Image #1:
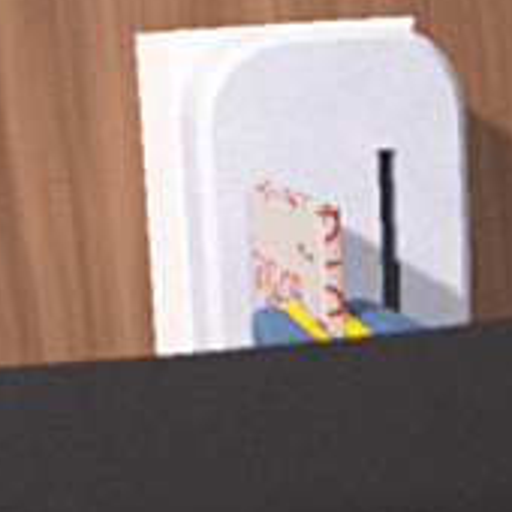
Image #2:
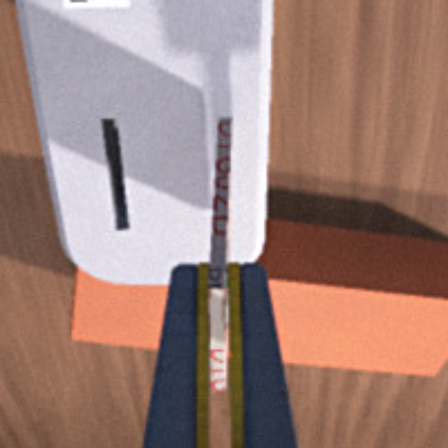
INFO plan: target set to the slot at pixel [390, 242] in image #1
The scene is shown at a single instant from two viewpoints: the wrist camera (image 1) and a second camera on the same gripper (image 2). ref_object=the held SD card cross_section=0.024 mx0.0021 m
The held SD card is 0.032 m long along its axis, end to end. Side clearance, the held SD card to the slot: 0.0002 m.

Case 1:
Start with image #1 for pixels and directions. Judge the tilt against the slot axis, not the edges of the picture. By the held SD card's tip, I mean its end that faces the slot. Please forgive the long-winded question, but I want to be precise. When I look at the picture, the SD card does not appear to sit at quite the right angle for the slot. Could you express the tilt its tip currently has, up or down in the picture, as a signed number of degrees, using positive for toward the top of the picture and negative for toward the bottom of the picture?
-2°

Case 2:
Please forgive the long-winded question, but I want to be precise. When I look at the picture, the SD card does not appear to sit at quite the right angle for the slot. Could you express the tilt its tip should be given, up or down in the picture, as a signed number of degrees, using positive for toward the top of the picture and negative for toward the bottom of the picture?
+2°

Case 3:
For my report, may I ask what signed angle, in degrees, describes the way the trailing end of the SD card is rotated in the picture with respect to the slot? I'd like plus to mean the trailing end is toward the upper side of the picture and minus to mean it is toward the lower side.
+2°

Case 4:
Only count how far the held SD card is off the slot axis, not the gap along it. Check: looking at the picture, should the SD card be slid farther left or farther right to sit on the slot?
Farther right

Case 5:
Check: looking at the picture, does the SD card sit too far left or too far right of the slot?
Too far left

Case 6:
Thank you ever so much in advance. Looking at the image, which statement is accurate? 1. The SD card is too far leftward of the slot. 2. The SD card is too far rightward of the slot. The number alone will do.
1

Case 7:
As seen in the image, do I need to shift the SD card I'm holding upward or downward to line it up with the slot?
upward

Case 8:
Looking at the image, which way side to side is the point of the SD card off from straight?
Left
